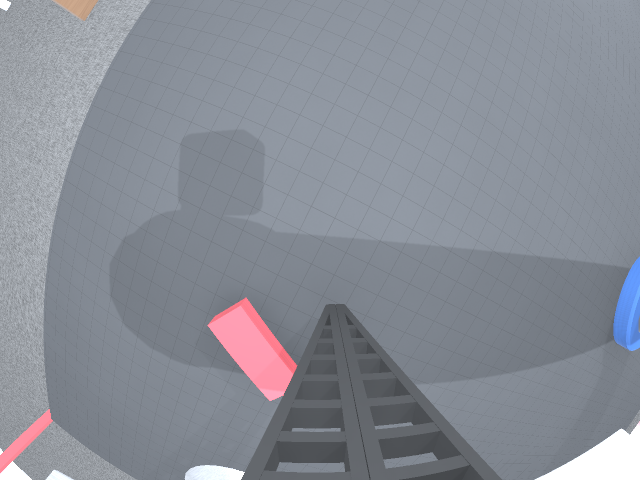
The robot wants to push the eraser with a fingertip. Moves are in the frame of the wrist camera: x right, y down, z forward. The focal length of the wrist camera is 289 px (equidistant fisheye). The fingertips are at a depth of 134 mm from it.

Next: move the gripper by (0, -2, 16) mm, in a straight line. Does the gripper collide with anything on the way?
Yes.
